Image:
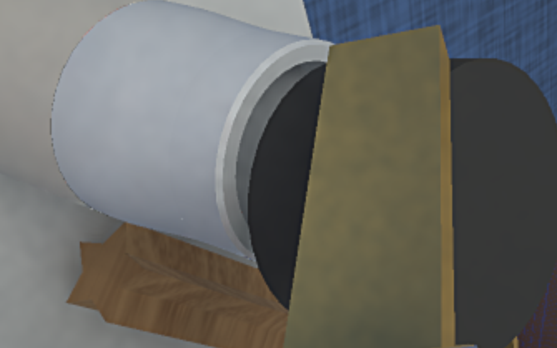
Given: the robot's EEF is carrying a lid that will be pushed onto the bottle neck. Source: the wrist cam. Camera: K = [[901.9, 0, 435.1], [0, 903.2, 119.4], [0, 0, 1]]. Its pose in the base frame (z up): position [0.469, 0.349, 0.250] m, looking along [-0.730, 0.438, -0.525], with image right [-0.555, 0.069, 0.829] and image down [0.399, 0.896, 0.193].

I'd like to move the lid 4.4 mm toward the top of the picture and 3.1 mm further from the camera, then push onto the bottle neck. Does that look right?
No. Swing the lid's tail end 6° toward the bottom of the picture and 9° further from the camera, pivoting on its leading end. Then make that move, and slide it straight on.

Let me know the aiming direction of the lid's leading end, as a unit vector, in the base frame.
[-0.05, 0.18, -0.98]

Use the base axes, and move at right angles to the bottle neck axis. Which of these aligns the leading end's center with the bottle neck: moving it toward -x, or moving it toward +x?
-x

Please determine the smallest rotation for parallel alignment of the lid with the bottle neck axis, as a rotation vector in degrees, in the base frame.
[-10, -3, 0]

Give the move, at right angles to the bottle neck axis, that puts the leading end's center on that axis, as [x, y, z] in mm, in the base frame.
[-5.1, -1.6, 0.0]
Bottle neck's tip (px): (305, 154)
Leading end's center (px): (353, 191)
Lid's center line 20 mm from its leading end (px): (435, 203)
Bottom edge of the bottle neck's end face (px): (272, 261)
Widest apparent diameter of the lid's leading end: 271 px
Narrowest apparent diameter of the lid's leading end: 189 px
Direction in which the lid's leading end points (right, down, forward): [-0.77, -0.05, 0.63]
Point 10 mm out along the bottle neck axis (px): (343, 165)
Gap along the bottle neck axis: 16.3 mm
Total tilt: 11°
